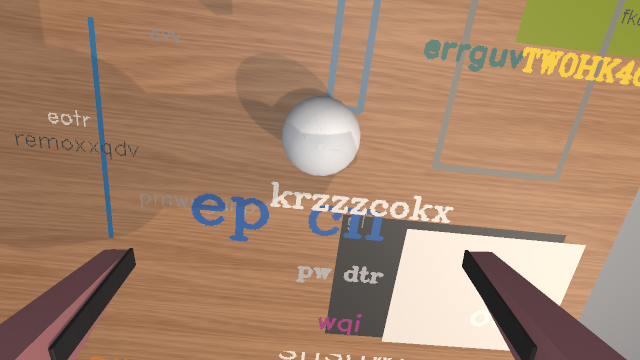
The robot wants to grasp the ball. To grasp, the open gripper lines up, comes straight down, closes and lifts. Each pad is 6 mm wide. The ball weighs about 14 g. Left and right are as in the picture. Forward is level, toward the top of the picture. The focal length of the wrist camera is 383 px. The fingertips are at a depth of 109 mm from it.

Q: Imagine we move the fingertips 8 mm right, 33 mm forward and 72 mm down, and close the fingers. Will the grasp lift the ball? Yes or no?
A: No

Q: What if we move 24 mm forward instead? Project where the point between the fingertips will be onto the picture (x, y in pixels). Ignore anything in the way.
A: (299, 180)

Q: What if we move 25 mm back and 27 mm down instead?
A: (303, 273)

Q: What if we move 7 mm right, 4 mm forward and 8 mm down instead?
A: (323, 229)

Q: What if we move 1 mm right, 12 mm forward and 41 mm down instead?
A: (304, 167)
